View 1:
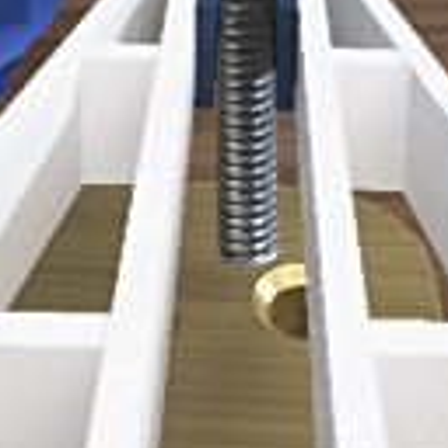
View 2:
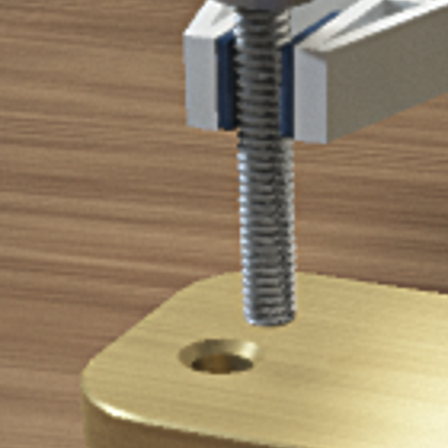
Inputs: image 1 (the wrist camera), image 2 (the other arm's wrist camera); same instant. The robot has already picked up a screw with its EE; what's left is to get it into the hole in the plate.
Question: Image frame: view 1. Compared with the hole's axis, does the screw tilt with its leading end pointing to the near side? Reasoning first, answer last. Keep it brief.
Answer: Leading end at (248, 251)
20 mm back along its center line: (247, 49)
If it were straight, that would be at (252, 58)
The difference has a component of 10.5 px to the far side
At about 5.46 px/mm, that's 10.5 / 5.46 = 1.9 mm
Its upper end leans asin(1.9 / 20) = 5° that way, so its leading end points to the near side
So: Yes

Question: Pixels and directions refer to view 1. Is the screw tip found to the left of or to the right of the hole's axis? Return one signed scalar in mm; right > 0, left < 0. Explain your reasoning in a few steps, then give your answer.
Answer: Leading end at (248, 251), hole at (304, 299)
Gap along the axis ≈ 5.4 mm
Pushed straight in, it lands at (247, 302)
Its miss has a component of 57.2 px left
Scale that way ≈ 10.32 px/mm
Offset = 57.2 / 10.32 = 5.5 mm
So: -5.5

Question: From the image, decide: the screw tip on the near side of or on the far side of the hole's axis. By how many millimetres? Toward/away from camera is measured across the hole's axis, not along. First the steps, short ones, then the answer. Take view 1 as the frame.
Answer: View 1: leading end at (248, 251), hole at (304, 299)
View 2: leading end at (269, 316), hole at (222, 355)
Let g be the gap along the axis, d the offset away from view 1's camera, and s the offset to the right in view 1
s ≈ -5.5 mm
In view 1 it looks 3.6 mm out along the axis: 0.77 g + 0.64 d + 0.02 s = 3.6
In view 2 it looks 4.3 mm out along the axis: 0.91 g - 0.37 d + 0.17 s = 4.3
Solving: g = 5.4 mm, d = -0.8 mm
So: Near side, 0.8 mm

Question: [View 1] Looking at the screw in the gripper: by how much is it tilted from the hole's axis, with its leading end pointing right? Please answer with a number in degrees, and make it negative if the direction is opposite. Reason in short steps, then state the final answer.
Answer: Leading end at (248, 251)
20 mm back along its center line: (247, 49)
If it were straight, that would be at (252, 58)
The difference has a component of 5.8 px left
At about 10.6 px/mm, that's 5.8 / 10.6 = 0.5 mm
Its upper end leans asin(0.5 / 20) = 1° that way, so its leading end points right
So: 1
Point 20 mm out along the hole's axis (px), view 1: (310, 110)
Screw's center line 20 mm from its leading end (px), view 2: (265, 148)
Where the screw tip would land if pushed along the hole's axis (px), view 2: (270, 361)
